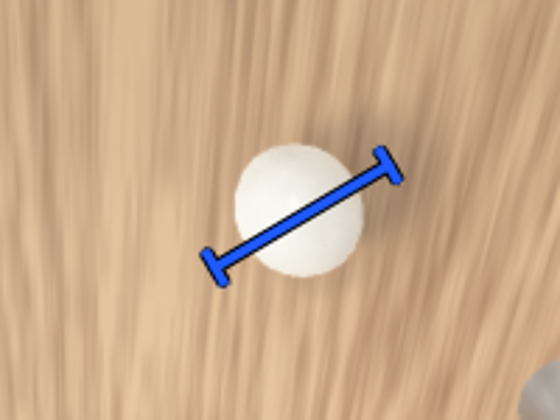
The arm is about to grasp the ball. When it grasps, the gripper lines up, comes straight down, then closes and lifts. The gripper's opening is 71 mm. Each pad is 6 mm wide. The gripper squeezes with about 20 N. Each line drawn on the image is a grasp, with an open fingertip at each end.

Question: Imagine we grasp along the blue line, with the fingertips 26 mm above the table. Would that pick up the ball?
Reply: Yes
